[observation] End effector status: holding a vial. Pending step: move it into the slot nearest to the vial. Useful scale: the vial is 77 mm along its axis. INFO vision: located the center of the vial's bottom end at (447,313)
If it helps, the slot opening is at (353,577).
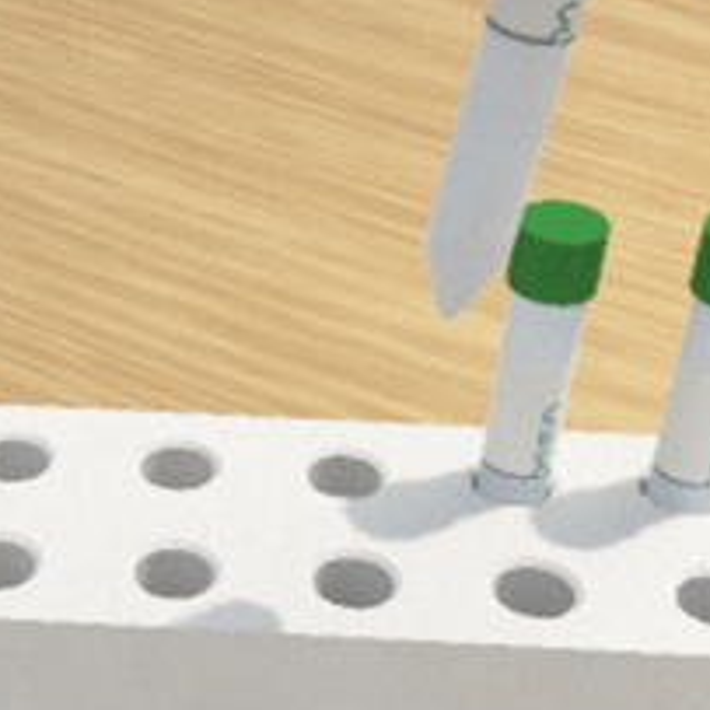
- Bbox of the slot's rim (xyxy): [312, 552, 395, 604]
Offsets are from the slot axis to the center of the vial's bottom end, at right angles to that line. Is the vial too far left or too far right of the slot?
right
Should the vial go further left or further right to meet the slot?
left
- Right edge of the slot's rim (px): (395,584)
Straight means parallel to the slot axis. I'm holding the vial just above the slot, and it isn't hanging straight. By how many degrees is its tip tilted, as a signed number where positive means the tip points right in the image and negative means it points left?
-6°
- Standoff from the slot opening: 41.4 mm
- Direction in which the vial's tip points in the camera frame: [-0.12, 0.78, 0.62]
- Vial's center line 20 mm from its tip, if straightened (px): (471,167)
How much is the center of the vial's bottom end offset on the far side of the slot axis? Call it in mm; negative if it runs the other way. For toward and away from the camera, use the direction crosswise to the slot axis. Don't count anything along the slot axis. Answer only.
3.2
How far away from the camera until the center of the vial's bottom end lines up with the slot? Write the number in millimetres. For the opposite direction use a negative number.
-3.2
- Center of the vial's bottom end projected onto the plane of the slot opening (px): (406,571)
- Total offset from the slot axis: 7.7 mm
